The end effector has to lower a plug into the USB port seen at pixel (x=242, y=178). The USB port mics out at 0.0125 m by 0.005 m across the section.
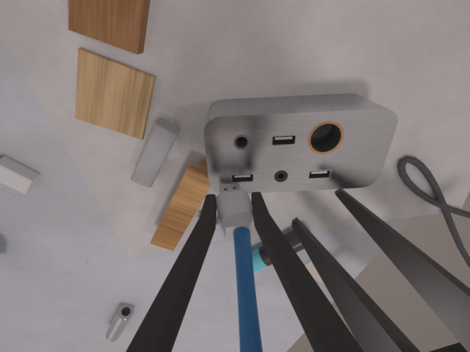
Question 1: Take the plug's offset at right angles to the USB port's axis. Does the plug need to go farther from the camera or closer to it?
Closer to the camera, by 3.3 mm.

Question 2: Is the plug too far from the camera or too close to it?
Too far from the camera, by 3.3 mm.

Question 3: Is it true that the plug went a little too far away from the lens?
Yes

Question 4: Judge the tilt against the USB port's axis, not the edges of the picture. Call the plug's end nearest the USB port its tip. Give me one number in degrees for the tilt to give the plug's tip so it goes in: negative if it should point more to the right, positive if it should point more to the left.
-7°

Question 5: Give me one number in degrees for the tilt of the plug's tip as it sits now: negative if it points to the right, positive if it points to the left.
+7°

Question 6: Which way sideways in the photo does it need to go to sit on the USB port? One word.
right
